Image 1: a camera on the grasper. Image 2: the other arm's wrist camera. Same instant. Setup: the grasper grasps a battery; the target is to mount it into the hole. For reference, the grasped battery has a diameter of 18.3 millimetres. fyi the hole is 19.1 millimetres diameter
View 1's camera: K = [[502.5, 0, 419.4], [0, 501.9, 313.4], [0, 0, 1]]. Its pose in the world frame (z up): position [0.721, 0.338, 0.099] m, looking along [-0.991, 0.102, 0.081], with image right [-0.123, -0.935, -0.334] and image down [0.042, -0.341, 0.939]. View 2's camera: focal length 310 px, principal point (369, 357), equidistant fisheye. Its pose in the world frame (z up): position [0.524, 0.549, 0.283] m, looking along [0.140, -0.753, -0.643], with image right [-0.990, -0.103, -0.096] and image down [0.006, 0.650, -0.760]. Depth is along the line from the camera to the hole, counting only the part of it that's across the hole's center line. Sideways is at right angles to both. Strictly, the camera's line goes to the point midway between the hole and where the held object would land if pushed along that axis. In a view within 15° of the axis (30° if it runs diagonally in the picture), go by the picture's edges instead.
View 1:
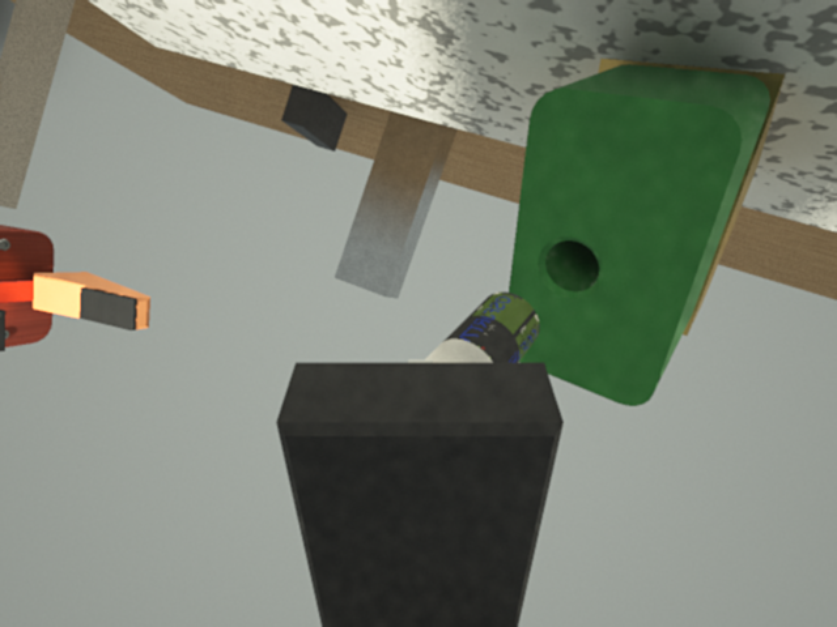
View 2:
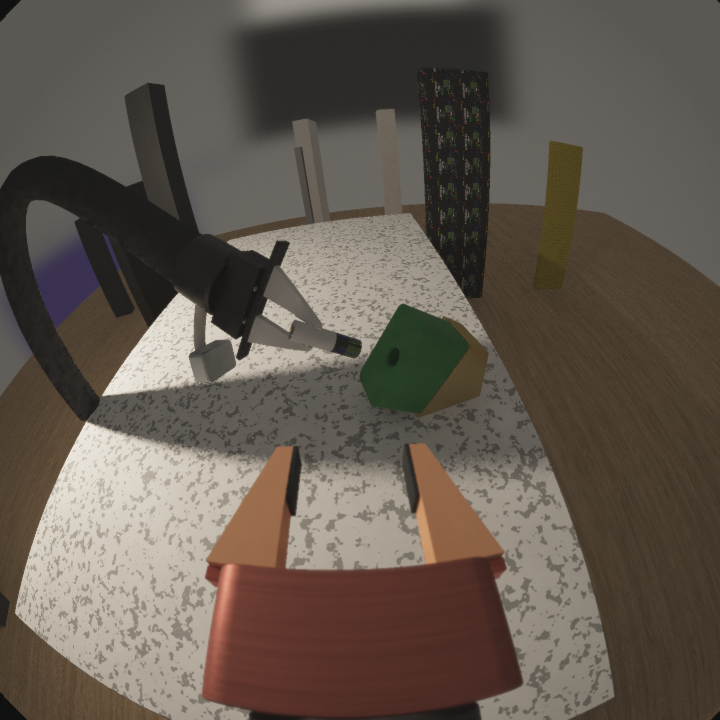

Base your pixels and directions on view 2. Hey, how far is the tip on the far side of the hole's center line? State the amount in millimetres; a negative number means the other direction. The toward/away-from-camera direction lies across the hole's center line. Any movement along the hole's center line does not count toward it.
-0.9

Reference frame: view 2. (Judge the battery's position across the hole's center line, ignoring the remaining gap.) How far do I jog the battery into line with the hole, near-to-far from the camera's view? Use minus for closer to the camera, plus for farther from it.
+0.9 mm

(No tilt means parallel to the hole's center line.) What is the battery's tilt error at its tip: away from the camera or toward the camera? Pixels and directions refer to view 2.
The tip is off by 2° toward the camera.

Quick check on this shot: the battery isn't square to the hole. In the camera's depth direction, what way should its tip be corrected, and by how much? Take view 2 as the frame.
Away from the camera, 2°

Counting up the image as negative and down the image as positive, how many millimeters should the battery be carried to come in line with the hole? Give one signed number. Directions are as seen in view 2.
-1.6 mm

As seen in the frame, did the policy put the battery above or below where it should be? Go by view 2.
Below
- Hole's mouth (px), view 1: (569, 268)
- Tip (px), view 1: (509, 319)
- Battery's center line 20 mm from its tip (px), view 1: (477, 357)
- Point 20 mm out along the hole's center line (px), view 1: (544, 293)
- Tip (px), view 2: (357, 349)
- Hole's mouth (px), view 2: (392, 356)
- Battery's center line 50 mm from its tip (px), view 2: (307, 334)
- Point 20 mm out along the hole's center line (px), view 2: (375, 352)
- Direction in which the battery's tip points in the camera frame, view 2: [0.85, 0.25, 0.47]
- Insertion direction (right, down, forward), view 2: [0.84, 0.21, 0.50]
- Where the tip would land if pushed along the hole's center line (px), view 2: (392, 358)
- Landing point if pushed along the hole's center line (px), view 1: (565, 265)
